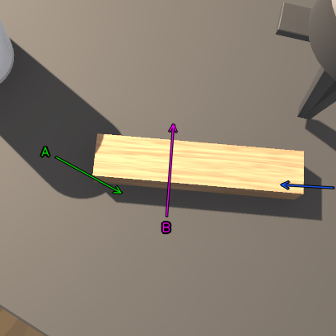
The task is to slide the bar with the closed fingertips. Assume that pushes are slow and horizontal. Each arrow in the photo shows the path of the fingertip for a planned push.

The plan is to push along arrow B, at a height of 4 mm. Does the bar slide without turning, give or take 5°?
No.
